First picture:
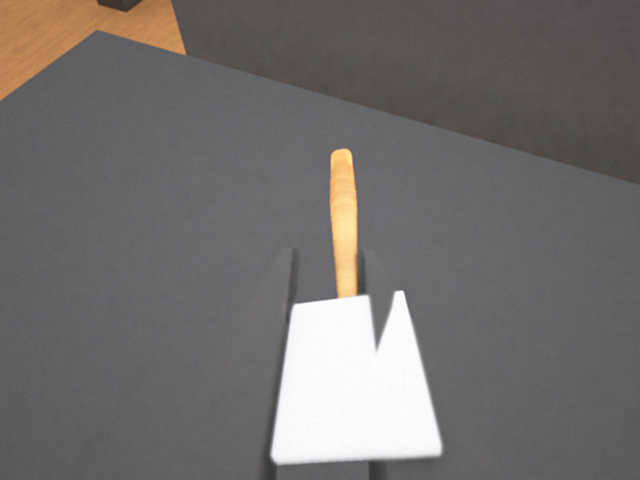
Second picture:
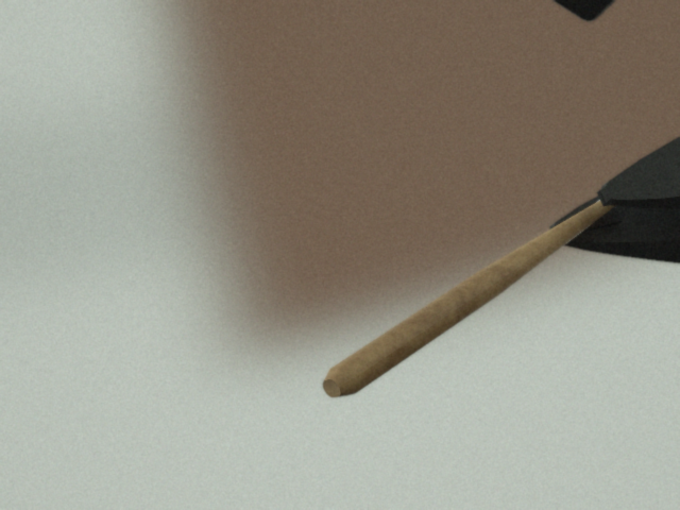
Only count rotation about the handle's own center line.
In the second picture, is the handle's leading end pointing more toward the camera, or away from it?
toward
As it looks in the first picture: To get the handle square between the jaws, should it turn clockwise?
yes
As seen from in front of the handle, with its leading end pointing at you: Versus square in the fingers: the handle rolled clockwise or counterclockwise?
clockwise
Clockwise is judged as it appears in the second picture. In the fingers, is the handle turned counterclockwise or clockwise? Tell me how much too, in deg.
12° clockwise
